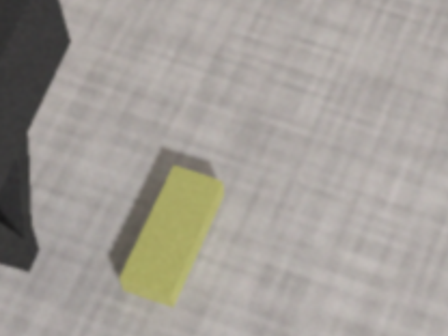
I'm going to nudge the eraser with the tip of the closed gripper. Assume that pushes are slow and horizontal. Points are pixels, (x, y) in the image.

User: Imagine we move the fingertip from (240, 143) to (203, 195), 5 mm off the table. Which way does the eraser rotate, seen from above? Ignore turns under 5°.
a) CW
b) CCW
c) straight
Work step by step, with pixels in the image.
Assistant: In the image, it goes mostly down.
The center of mass is at (173, 235).
The push's line passes through the center of mass.
Pushing down, through the center of mass, slides it with almost no turn.
Answer: c
